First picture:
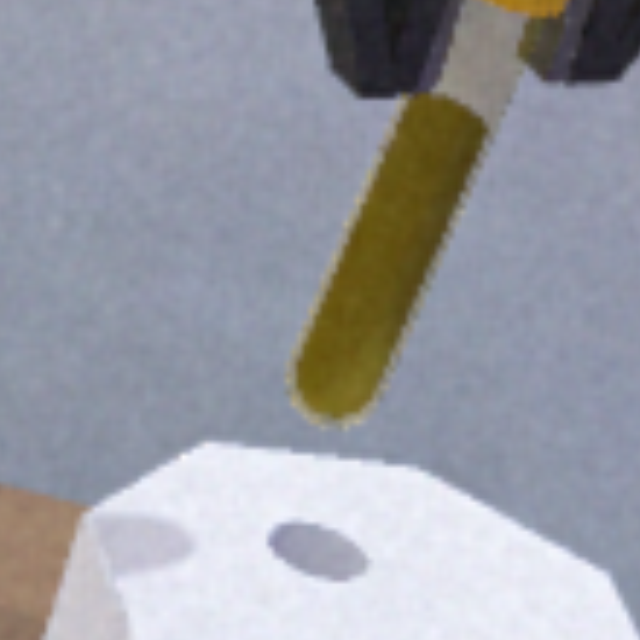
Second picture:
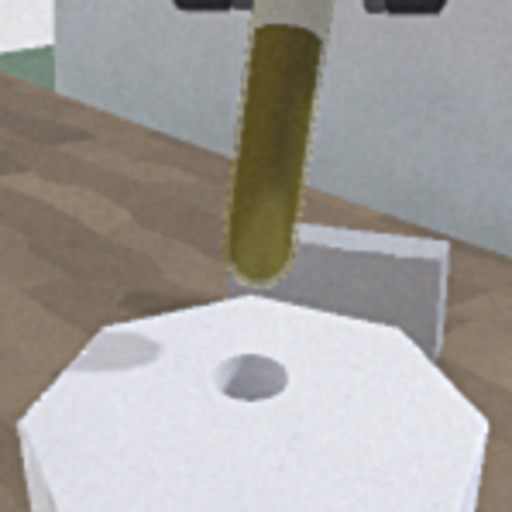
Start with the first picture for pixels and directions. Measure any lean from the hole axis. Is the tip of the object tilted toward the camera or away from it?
toward
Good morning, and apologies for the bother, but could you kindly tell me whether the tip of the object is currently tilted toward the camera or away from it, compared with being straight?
Toward
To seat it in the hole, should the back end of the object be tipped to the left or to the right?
left
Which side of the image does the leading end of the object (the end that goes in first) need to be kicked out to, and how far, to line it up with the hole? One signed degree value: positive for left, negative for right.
-4.6°
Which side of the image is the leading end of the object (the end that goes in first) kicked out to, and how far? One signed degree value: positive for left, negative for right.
4.6°
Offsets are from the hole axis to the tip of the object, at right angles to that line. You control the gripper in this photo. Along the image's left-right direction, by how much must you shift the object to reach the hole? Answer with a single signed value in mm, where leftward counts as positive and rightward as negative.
-3.4 mm
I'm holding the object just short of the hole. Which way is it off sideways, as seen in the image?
Left.
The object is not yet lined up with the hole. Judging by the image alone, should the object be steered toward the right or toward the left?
Toward the right
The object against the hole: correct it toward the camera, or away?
toward the camera
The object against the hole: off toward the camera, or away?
away
